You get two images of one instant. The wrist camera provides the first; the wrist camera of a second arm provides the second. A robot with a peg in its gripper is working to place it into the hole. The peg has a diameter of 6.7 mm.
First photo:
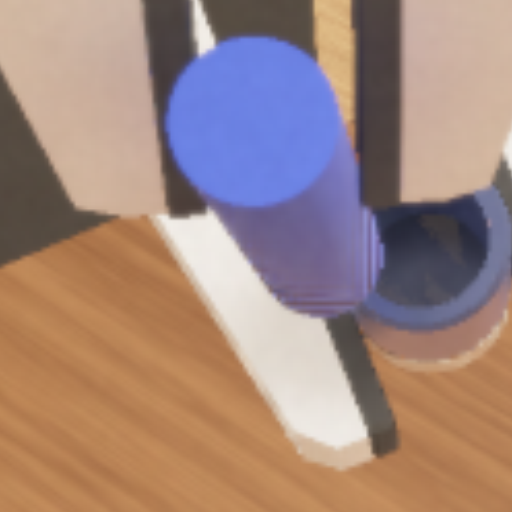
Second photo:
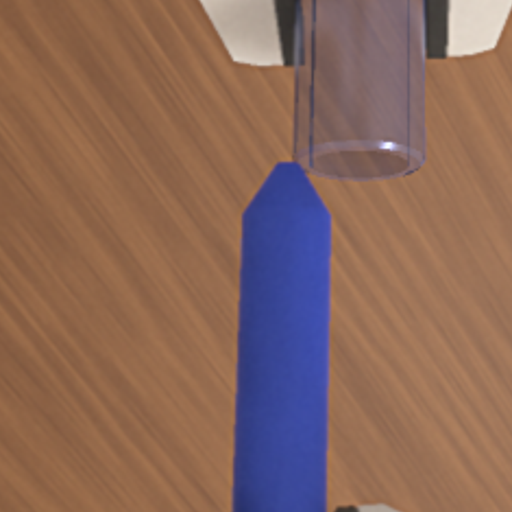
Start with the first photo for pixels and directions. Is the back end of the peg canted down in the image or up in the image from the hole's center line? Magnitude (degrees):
1° down

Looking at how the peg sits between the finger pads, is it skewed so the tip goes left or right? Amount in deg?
4° right

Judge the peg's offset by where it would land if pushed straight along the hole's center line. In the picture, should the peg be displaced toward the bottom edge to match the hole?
No

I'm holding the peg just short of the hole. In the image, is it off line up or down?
down
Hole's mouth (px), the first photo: (419, 239)
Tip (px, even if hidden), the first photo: (324, 265)
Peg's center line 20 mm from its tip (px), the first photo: (297, 211)
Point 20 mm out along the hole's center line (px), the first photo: (407, 177)
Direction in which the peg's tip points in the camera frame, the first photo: [-0.02, 0.09, 1.00]
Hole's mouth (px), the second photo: (359, 164)
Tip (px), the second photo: (288, 164)
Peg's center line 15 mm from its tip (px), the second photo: (283, 362)
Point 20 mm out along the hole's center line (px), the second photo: (356, 428)
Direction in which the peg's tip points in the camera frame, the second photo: [-0.02, -0.96, 0.29]
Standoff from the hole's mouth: 0.2 mm
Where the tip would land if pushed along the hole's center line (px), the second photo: (288, 162)
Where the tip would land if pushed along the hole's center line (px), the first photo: (324, 265)
